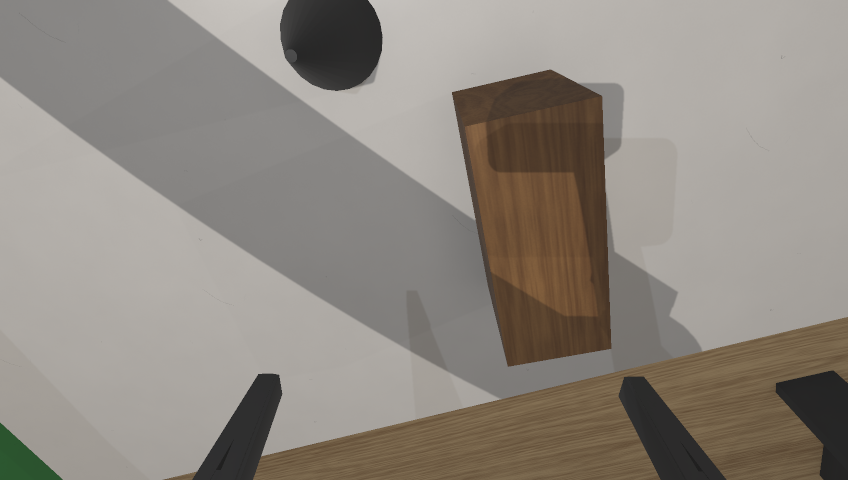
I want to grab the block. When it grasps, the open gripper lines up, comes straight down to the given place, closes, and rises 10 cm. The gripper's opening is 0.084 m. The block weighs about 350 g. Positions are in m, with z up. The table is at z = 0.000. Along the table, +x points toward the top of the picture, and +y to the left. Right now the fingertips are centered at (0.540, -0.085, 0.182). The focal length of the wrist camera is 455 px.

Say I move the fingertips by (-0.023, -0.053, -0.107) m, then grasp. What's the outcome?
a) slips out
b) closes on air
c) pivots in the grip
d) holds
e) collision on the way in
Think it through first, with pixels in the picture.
Open fingertips: (458, 251) and (632, 253)
Their height above the table: 0.075 m
Way in: clear.
The fingers overlap it by 0.004 m from their tips.
Width at the pads: 0.058 m
Once gripped, the pads press on it about 15° from head-on.
Weight: about 350 g
Center of mass: (529, 217), 0.002 m horizontally from the middle of where it's gripped
The pads can hold that.
Answer: d
